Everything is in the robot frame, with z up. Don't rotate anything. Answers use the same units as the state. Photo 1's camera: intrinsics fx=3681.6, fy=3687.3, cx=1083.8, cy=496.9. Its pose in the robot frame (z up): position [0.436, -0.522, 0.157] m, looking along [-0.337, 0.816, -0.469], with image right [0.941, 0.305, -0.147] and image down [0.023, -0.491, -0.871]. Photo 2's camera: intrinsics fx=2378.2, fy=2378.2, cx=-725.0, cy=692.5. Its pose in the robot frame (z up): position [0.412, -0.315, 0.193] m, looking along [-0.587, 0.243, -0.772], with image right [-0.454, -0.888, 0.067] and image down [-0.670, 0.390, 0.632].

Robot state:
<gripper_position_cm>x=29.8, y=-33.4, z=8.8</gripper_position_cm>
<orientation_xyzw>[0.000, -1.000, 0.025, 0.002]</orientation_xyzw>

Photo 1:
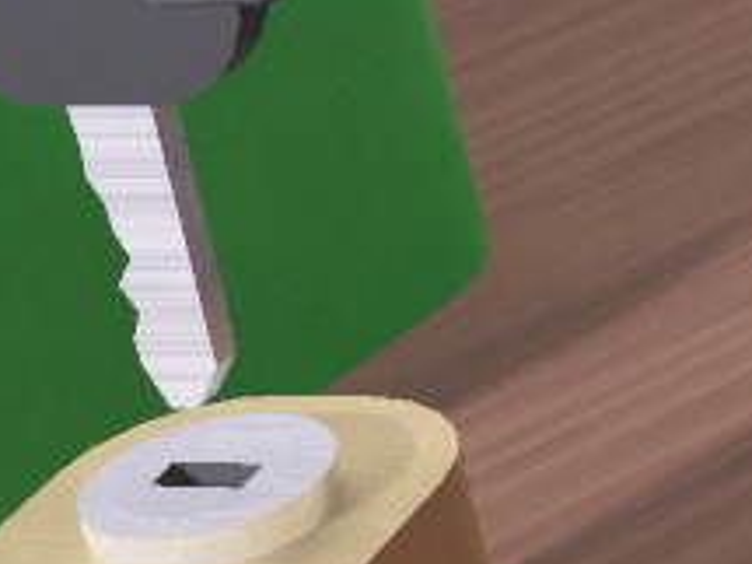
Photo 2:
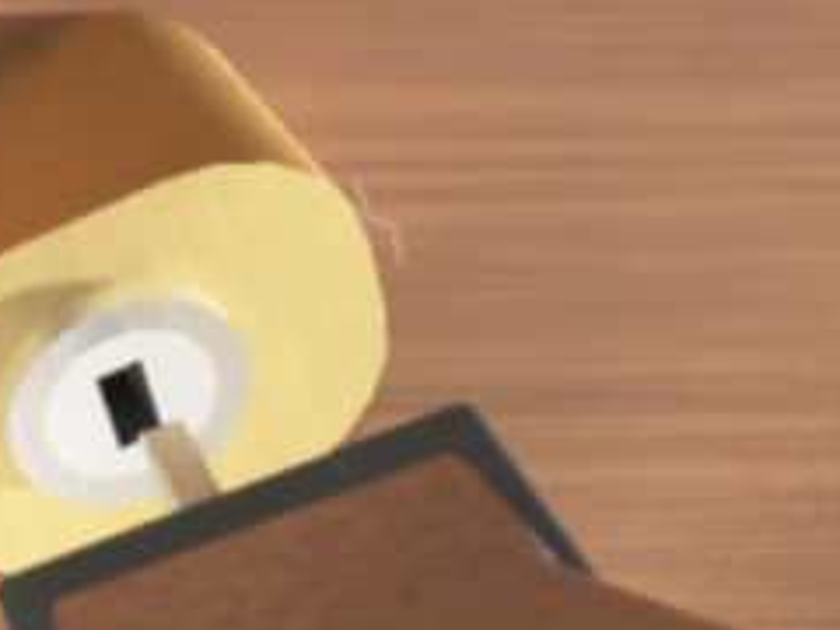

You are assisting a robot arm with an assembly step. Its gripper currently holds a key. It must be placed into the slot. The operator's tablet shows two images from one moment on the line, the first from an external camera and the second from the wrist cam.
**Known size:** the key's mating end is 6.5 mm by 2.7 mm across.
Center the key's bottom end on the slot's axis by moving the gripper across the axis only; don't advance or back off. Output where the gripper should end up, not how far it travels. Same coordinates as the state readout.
x=29.7, y=-33.4, z=8.8
